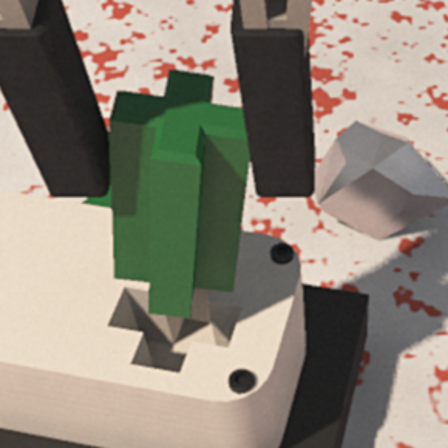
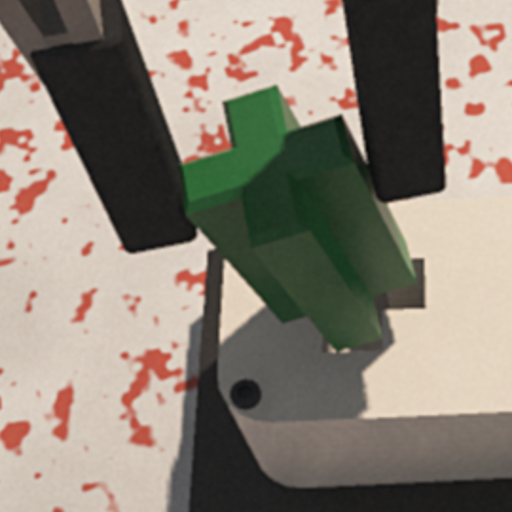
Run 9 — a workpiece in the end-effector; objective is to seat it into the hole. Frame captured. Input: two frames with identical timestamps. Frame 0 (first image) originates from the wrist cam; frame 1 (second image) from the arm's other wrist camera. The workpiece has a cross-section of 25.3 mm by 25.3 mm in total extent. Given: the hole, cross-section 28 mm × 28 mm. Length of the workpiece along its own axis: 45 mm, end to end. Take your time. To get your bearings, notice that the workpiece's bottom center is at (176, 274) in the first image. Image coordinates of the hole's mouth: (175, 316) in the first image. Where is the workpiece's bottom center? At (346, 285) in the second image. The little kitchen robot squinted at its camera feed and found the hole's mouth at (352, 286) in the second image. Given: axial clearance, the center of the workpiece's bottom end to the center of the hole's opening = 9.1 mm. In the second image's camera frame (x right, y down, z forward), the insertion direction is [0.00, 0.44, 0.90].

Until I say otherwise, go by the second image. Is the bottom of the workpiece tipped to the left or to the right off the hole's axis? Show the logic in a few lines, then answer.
Bottom at (346, 285)
30 mm back along its center line: (294, 209)
If it were straight, that would be at (324, 189)
The difference has a component of 32.8 px to the left
At about 6.45 px/mm, that's 32.8 / 6.45 = 5.1 mm
Its upper end leans asin(5.1 / 30) = 10° that way, so its bottom points to the right
Final answer: right
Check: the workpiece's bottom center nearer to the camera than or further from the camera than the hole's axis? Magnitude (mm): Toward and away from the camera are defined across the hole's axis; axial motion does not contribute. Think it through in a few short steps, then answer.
The second image: bottom at (346, 285), hole at (352, 286)
The first image: bottom at (176, 274), hole at (175, 316)
Let g be the gap along the axis, d the offset away from the second image's camera, and s the offset to the right in the second image
s ≈ -1.0 mm
In the second image it looks 0.3 mm out along the axis: 0.51 g + 0.86 d = 0.3
In the first image it looks 8.9 mm out along the axis: 0.59 g - 0.77 d + 0.26 s = 8.9
Solving: g = 9.0 mm, d = -5.0 mm
Final answer: nearer, 5.0 mm
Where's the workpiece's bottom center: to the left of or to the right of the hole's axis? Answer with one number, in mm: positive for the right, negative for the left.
-1.0
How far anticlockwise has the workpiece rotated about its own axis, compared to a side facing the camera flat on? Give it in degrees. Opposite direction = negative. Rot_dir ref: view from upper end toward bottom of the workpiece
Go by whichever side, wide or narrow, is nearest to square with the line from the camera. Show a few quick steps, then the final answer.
Across its bottom, its midline runs from (286, 303) to (406, 267)
Square to the camera, that would run from (293, 320) to (399, 250)
So it's rolled about 19° clockwise
Final answer: -19
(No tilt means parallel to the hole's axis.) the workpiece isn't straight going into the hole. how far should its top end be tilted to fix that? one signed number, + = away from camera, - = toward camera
+4°
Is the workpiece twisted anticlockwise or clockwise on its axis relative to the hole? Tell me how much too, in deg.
anticlockwise, 11°
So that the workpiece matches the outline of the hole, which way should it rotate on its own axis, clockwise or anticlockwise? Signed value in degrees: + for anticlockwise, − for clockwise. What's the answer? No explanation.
-11
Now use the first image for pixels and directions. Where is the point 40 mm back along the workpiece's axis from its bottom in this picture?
(183, 132)
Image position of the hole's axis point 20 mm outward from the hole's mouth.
(160, 261)
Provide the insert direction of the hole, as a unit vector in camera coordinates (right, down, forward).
[-0.02, 0.58, 0.82]
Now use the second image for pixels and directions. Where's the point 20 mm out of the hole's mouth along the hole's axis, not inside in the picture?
(339, 228)
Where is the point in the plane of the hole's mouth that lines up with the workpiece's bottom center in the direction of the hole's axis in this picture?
(352, 309)
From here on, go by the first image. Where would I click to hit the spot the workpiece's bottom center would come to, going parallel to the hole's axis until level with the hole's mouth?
(182, 298)
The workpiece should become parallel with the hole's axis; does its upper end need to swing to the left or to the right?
left
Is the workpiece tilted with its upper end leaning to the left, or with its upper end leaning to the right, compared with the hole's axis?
right
